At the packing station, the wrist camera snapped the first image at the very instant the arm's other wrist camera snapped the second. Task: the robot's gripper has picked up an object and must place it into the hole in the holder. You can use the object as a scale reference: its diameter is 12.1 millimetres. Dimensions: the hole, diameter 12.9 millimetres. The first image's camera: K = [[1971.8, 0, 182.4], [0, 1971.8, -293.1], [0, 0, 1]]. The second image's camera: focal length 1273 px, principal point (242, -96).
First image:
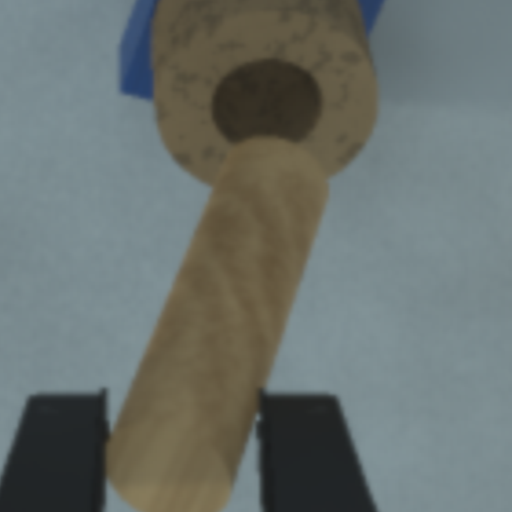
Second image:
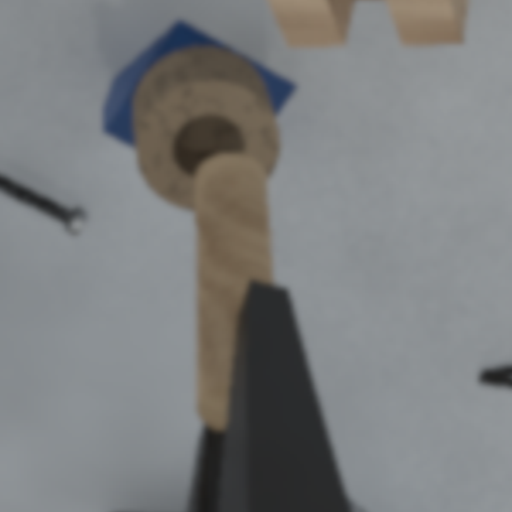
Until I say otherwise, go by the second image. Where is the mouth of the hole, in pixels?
(208, 147)

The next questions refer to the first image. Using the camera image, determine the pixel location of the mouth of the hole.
(267, 106)

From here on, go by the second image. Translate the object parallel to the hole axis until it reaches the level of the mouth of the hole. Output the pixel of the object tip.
(224, 150)

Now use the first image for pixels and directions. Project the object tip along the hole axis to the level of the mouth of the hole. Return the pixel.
(267, 127)

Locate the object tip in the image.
(274, 182)

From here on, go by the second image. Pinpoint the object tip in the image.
(231, 178)

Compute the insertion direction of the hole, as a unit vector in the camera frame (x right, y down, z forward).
[-0.12, -0.29, 0.95]

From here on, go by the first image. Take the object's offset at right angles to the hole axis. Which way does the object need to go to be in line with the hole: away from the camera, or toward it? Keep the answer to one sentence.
It needs to go toward the camera.

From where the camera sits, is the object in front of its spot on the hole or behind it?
behind

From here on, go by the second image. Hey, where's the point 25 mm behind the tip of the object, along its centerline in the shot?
(235, 301)

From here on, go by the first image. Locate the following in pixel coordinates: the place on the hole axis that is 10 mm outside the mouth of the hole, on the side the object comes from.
(274, 160)

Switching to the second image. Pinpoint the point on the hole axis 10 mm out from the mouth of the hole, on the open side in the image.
(214, 175)

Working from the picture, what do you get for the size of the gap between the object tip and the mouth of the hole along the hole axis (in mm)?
10.1 mm

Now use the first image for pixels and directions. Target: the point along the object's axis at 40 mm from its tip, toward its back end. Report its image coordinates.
(176, 448)

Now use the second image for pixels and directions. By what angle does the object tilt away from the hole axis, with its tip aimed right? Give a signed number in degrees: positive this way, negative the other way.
7

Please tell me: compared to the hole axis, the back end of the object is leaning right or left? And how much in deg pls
Left, 7°

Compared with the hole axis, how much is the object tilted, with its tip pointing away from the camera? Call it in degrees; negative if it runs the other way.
-16

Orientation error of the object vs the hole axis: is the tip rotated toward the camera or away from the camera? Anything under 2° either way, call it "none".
Toward
